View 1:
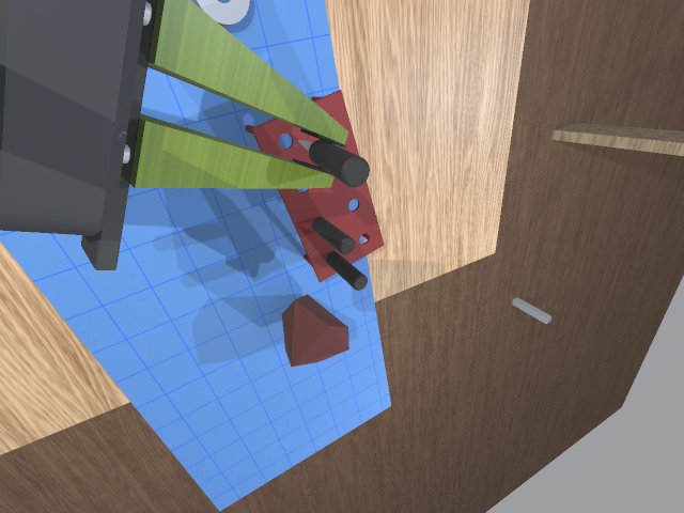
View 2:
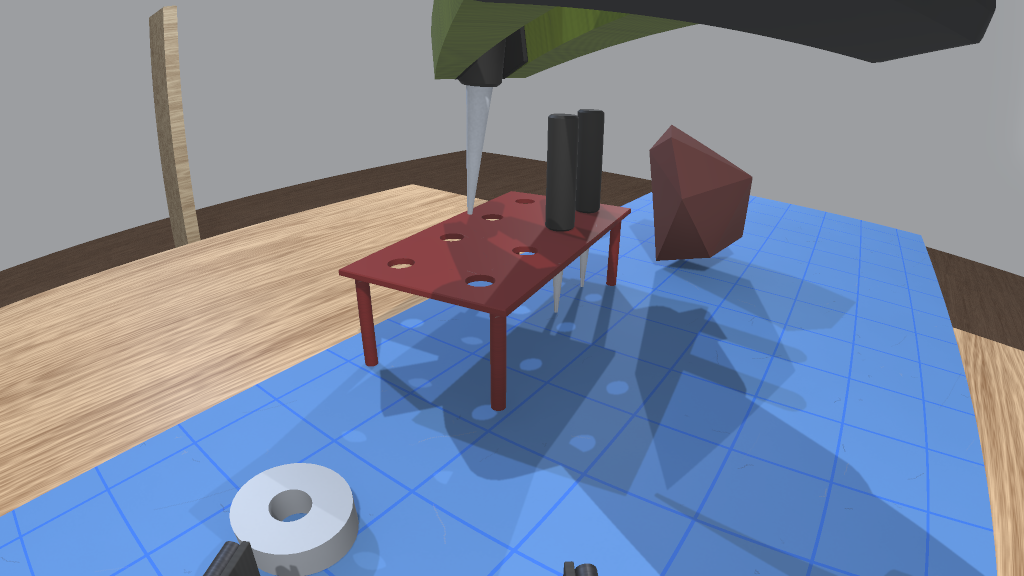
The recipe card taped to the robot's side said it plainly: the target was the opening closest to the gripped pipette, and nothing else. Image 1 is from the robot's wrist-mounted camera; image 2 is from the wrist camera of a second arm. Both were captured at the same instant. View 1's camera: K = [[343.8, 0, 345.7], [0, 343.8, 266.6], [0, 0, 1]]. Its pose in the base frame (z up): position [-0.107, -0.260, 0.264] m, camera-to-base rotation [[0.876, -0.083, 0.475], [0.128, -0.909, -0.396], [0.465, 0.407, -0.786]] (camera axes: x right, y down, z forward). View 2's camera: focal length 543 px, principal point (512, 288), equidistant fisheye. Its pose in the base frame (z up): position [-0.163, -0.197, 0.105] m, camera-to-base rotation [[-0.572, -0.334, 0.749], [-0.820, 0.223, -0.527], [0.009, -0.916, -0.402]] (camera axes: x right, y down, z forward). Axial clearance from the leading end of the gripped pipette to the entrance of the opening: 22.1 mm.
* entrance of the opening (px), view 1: (285, 141)
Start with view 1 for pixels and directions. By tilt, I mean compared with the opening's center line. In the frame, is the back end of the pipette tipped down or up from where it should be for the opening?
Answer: down
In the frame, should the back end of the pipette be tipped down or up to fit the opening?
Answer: up
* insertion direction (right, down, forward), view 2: [-0.01, 0.92, 0.40]
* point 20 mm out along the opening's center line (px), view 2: (479, 219)
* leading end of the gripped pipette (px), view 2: (469, 213)
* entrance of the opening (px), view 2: (480, 280)
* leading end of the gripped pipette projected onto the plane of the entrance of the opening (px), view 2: (471, 281)
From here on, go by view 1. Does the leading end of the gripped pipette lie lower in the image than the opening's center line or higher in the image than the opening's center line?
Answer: higher
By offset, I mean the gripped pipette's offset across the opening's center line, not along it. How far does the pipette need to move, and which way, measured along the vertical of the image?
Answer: 3.0 mm toward the bottom
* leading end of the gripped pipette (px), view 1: (299, 140)
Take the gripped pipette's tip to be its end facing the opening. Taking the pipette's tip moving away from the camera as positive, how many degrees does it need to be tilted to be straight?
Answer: -5°
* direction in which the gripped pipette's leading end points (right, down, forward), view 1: [-0.37, -0.45, 0.81]
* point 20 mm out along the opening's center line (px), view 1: (296, 145)
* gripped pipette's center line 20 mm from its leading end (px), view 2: (474, 148)
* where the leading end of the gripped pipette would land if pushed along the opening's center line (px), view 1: (287, 136)
